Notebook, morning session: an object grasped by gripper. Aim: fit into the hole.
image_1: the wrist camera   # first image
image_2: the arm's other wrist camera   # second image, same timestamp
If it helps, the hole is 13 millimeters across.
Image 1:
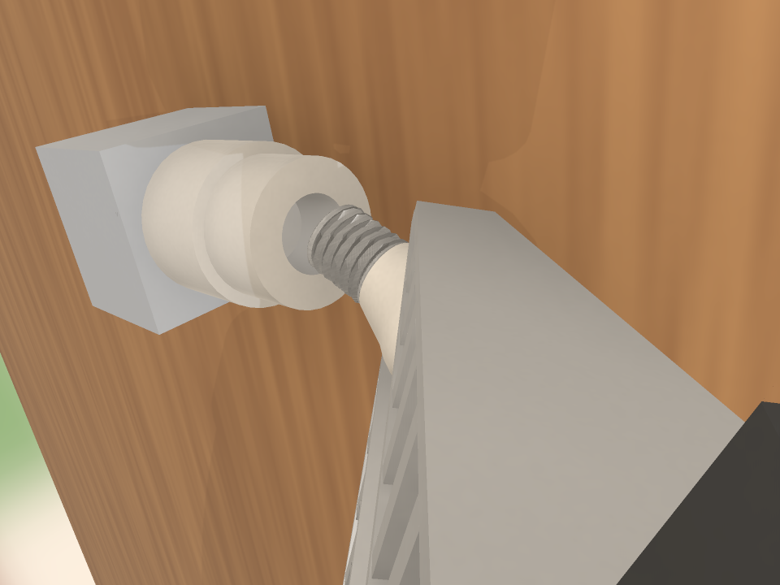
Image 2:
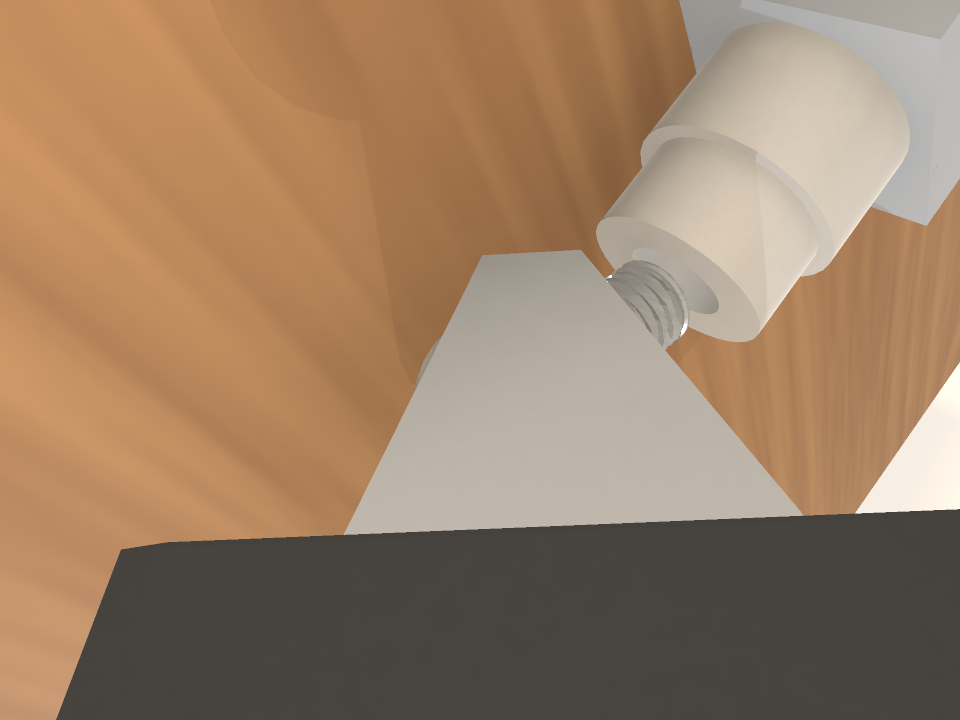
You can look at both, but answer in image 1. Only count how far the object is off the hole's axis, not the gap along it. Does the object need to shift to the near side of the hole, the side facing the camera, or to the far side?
near
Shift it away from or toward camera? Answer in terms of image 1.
Toward
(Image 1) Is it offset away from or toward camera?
Away
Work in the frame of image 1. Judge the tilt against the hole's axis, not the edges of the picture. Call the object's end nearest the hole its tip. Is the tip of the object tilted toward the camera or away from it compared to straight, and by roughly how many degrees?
Toward the camera, 13°
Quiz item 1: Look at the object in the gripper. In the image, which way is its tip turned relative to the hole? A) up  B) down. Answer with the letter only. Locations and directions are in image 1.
A
